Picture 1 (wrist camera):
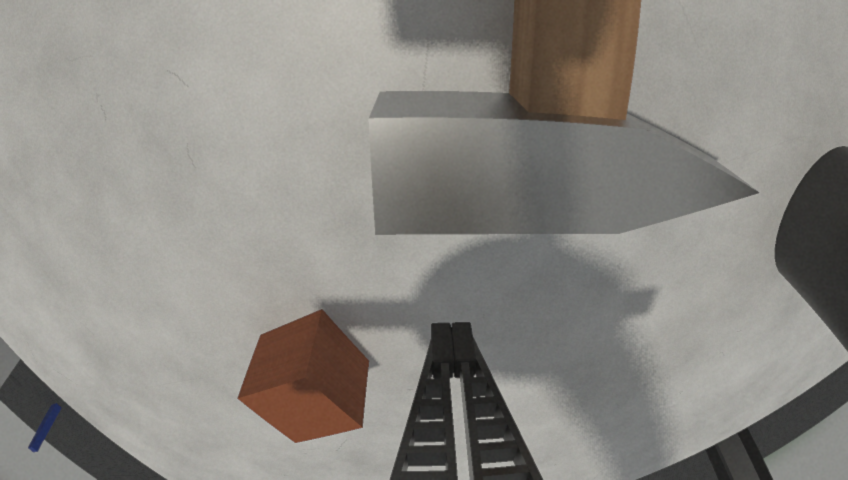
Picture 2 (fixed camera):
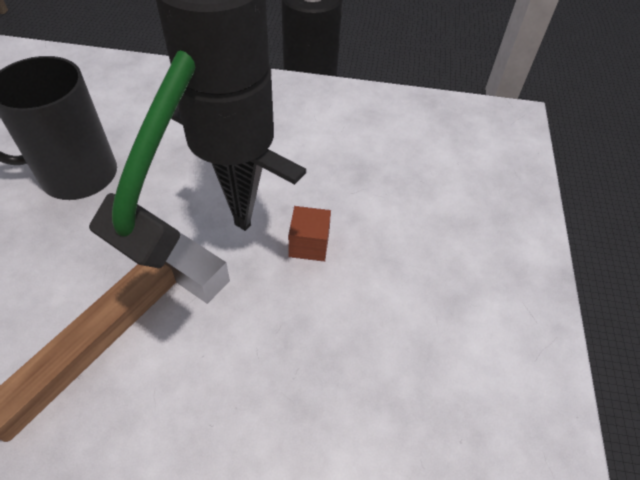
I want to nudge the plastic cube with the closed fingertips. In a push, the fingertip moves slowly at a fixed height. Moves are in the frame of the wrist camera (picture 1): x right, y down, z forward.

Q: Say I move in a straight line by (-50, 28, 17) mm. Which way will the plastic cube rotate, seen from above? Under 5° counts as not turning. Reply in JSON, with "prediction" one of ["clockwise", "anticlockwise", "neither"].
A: {"prediction": "clockwise"}

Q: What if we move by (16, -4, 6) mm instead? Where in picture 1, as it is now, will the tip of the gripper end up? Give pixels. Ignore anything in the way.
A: (493, 315)

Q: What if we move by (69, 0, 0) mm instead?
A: (630, 323)

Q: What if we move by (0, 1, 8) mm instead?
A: (449, 329)

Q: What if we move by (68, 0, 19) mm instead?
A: (606, 315)

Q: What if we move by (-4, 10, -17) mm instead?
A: (441, 374)

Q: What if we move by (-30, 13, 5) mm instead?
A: (367, 361)
